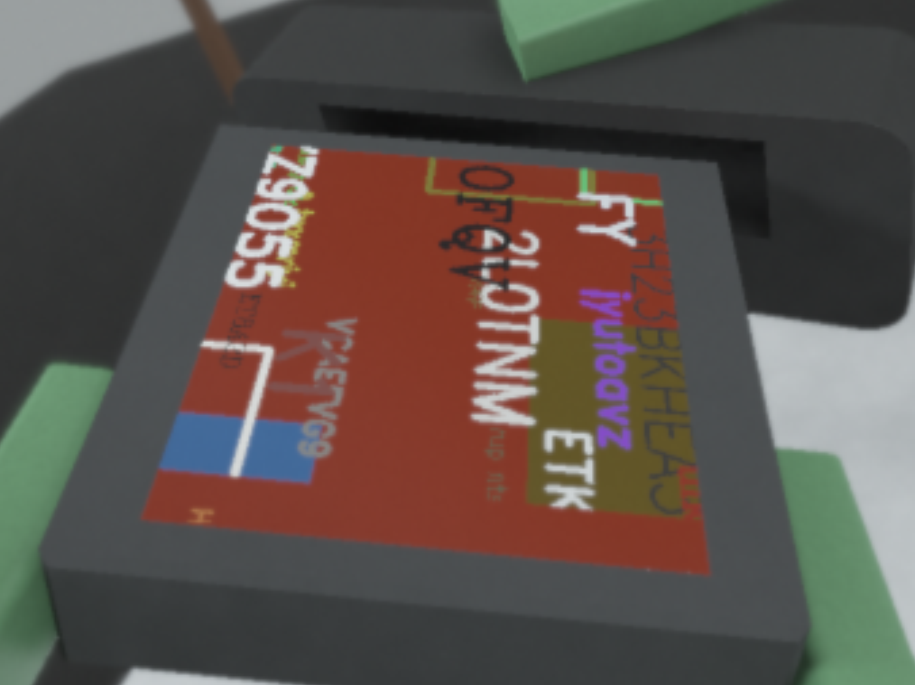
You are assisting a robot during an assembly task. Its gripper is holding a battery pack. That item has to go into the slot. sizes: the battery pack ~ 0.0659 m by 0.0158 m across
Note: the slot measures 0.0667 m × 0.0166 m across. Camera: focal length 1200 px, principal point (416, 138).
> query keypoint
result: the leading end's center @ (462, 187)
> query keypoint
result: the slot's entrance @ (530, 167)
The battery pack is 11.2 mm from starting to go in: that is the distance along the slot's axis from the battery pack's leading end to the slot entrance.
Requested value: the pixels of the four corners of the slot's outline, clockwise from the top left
(317, 104), (764, 141), (770, 239), (345, 188)
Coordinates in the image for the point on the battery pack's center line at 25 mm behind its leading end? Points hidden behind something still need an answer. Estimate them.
(449, 308)
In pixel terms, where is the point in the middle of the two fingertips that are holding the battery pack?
(434, 456)
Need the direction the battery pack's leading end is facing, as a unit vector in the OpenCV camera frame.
[0.09, -0.54, 0.83]
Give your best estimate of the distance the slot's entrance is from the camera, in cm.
17.3 cm
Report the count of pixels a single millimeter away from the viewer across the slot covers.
4.9
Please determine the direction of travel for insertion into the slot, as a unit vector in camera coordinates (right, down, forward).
[0.41, -0.60, 0.69]
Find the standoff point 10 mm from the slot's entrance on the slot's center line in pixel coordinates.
(505, 212)
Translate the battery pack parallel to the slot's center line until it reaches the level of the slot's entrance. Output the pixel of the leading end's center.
(492, 137)
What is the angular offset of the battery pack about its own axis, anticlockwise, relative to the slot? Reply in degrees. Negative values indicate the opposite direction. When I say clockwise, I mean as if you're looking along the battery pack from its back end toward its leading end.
-13
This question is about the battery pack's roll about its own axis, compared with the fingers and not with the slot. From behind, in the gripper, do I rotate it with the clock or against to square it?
with
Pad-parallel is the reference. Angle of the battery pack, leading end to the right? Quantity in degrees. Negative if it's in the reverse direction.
0
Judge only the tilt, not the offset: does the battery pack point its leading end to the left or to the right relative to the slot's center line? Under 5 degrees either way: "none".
Left
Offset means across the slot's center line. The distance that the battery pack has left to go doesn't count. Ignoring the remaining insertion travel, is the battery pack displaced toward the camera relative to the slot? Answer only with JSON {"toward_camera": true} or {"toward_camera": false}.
{"toward_camera": true}
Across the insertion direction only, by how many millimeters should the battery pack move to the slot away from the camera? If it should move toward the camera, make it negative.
+1.4 mm
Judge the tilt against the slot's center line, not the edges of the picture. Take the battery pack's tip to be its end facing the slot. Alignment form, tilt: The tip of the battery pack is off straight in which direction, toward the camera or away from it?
The tip is off straight by 14° away from the camera.
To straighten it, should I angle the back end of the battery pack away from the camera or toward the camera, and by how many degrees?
Away from the camera, 14 degrees
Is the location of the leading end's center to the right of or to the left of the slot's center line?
Left
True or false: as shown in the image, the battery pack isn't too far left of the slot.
False
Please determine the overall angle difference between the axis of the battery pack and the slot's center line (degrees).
20 degrees
